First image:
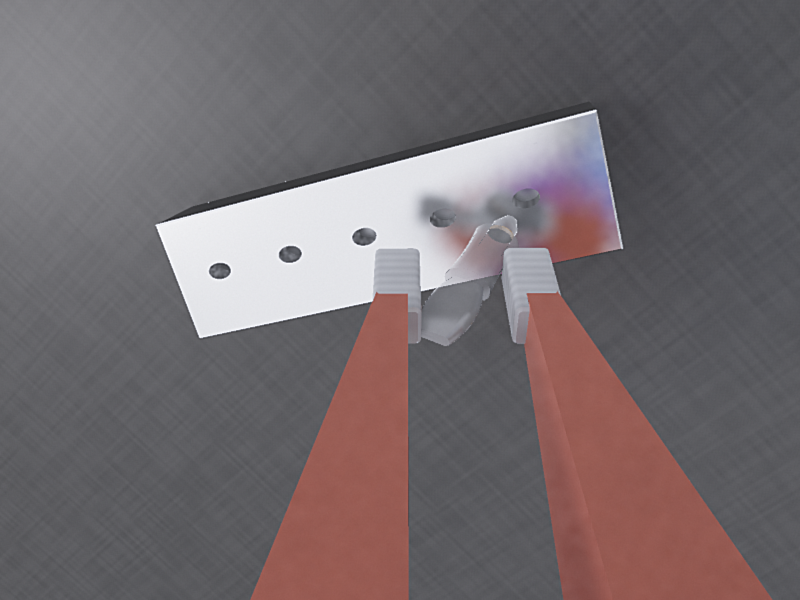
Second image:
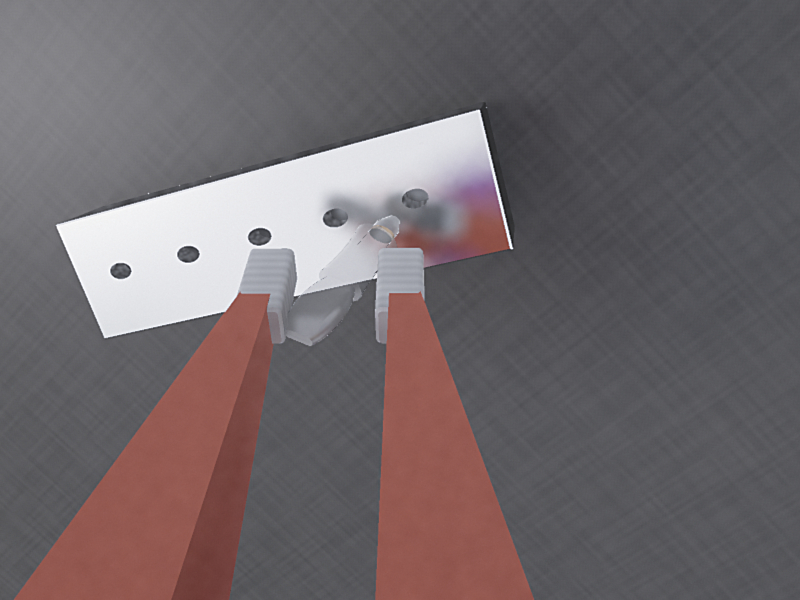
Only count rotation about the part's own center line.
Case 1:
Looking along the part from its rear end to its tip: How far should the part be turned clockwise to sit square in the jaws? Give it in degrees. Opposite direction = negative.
3

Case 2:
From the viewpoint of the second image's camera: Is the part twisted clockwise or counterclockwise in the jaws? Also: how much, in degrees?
3 degrees counterclockwise
